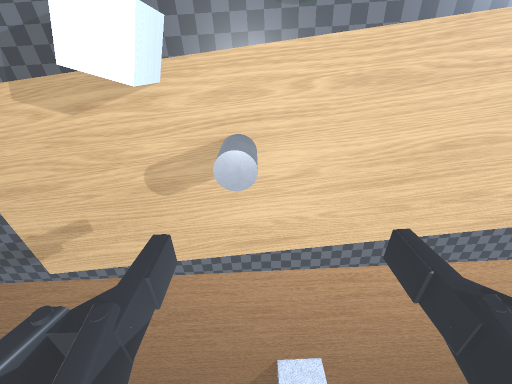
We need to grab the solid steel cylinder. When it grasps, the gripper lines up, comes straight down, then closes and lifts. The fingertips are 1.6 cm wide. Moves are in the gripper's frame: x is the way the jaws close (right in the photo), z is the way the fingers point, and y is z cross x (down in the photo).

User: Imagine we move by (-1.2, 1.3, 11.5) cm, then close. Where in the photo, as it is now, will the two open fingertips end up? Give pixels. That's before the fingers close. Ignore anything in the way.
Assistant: (203, 168) and (303, 166)

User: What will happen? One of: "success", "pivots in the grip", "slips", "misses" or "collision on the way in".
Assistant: success

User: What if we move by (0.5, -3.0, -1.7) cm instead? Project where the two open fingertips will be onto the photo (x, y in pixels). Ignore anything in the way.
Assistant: (153, 211) and (463, 204)

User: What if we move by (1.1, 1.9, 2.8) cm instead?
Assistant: (215, 237) and (371, 233)
